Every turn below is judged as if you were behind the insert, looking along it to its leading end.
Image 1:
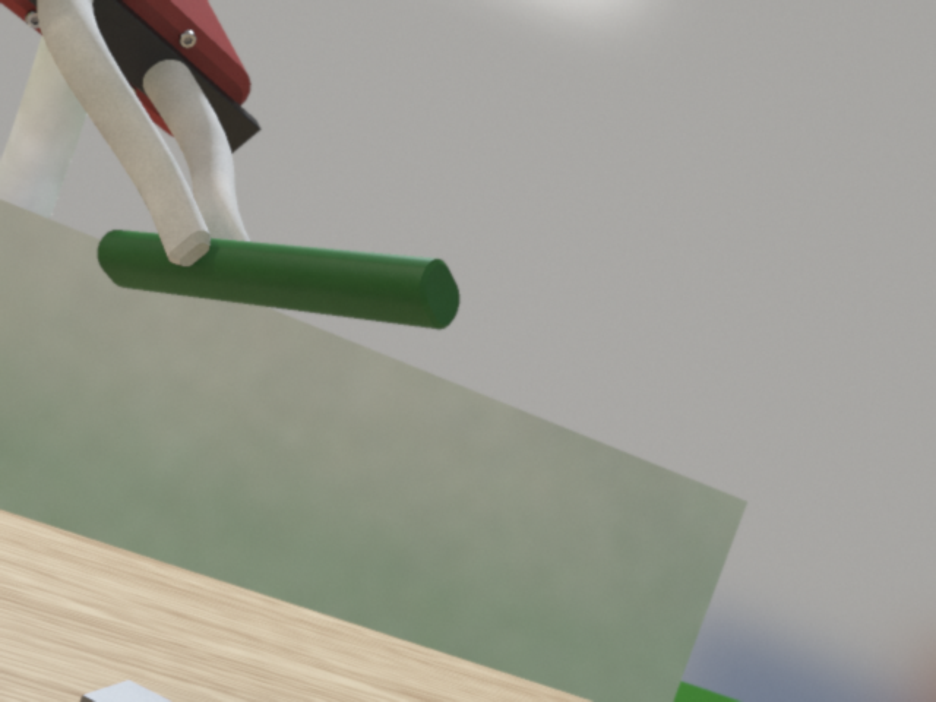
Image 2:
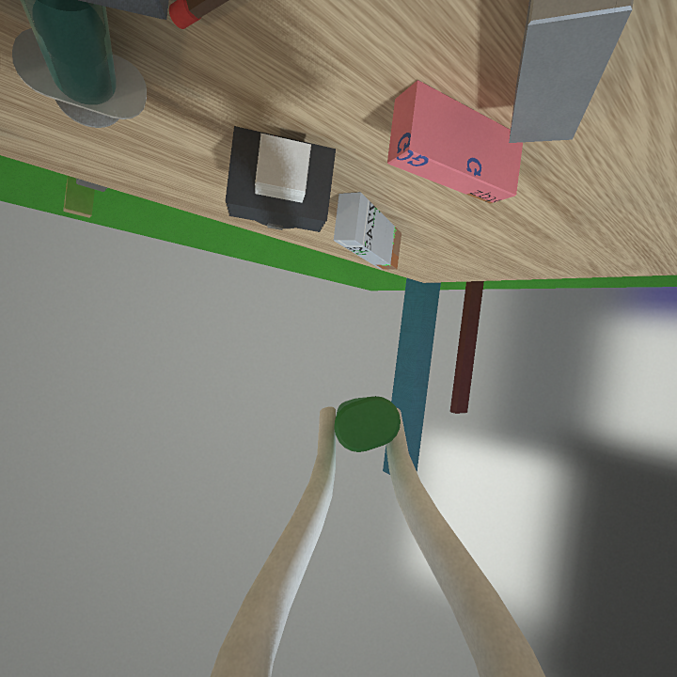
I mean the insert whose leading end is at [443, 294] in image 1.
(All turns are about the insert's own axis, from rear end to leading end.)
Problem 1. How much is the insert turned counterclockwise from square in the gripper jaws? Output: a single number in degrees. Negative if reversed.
+18
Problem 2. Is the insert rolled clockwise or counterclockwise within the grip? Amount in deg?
Counterclockwise, 18°
